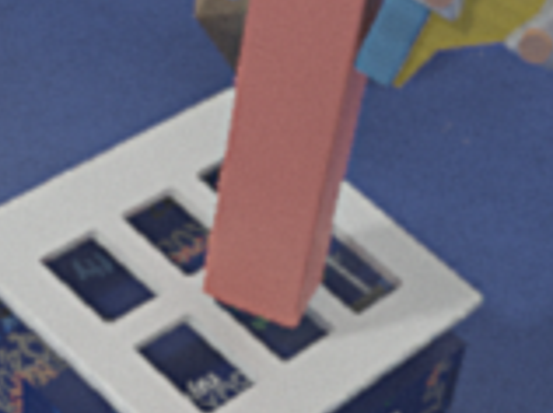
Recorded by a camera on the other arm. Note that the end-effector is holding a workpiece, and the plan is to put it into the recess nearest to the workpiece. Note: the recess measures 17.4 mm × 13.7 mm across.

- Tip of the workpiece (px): (260, 287)
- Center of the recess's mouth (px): (273, 314)
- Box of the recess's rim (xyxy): [209, 265, 337, 365]
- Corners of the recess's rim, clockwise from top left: (209, 298), (263, 265), (337, 329), (284, 365)
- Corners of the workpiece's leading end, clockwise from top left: (229, 249), (321, 283), (293, 328), (199, 292)
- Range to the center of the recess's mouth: 30.3 cm
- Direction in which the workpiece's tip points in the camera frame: [-0.14, 0.74, 0.66]
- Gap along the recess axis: 4.2 mm
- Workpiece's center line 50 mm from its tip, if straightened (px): (350, 58)
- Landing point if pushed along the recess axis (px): (254, 304)
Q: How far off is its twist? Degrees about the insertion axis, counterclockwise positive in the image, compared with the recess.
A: +20
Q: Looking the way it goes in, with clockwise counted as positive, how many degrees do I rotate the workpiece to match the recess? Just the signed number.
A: +20
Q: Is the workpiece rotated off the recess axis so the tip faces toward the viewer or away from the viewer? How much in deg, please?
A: Toward, 4°
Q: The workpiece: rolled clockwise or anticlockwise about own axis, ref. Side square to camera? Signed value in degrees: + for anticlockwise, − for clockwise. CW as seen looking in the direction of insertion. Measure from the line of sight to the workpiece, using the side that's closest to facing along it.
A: -14
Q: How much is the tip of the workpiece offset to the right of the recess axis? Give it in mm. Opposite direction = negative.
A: -3.6
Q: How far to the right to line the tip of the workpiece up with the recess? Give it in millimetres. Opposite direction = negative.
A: +3.6
